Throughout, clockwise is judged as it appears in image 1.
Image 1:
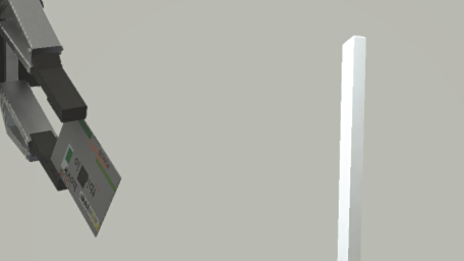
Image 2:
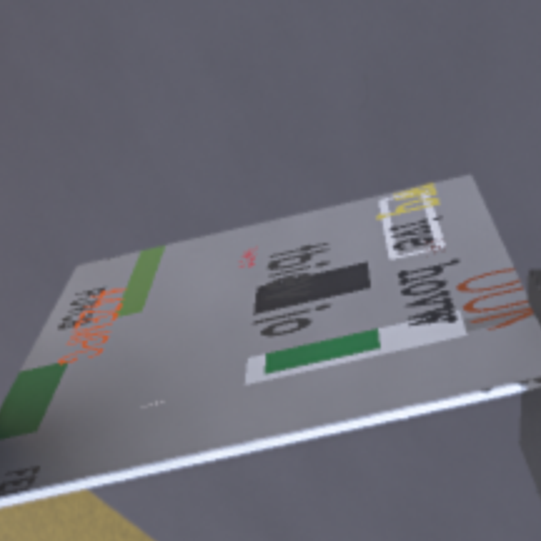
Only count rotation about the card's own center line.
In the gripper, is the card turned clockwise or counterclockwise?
clockwise
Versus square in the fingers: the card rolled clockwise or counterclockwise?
clockwise
